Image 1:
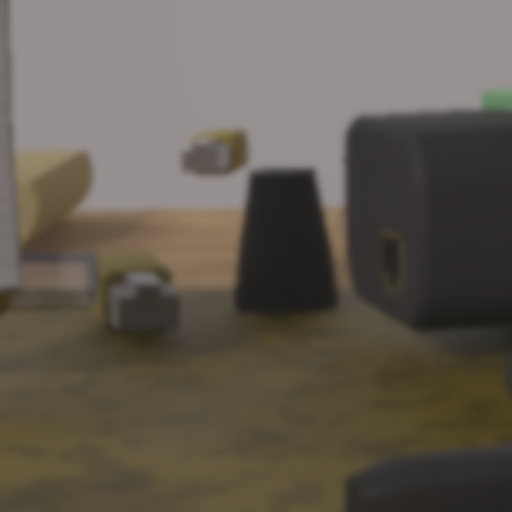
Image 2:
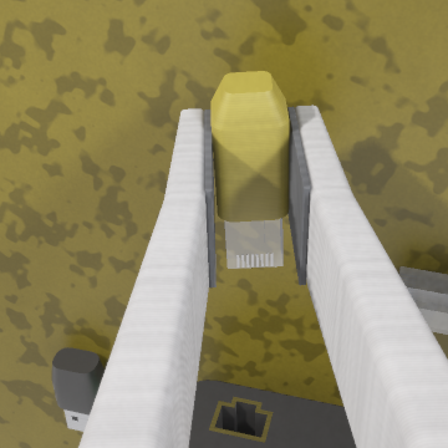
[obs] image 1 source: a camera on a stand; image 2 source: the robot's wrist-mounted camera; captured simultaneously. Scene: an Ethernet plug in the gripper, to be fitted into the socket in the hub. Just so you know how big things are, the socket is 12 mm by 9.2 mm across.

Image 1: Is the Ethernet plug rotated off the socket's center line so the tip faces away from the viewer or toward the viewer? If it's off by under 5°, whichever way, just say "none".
none
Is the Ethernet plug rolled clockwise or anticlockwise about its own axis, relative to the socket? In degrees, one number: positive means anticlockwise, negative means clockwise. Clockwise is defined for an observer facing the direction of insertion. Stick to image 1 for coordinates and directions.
17
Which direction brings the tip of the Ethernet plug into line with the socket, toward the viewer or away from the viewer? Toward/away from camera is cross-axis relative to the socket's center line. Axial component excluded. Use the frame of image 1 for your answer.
Toward
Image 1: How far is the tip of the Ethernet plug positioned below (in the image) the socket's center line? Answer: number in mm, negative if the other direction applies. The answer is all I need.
0
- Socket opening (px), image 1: [391, 257]
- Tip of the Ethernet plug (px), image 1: [91, 275]
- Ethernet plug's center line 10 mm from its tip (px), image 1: [34, 277]
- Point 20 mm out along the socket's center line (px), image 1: [283, 264]
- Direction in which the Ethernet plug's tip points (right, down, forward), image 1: [0.96, 0.01, 0.29]
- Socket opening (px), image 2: [241, 421]
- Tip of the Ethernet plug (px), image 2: [254, 257]
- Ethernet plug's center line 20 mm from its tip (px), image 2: [251, 182]
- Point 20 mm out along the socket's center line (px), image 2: [240, 365]
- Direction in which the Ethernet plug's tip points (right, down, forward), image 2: [0.06, 0.82, 0.56]
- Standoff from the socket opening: 54 mm
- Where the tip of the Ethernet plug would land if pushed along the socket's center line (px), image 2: [254, 423]
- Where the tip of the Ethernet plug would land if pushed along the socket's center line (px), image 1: [386, 255]
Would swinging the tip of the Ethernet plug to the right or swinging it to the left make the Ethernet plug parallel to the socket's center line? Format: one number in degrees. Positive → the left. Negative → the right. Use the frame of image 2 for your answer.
2
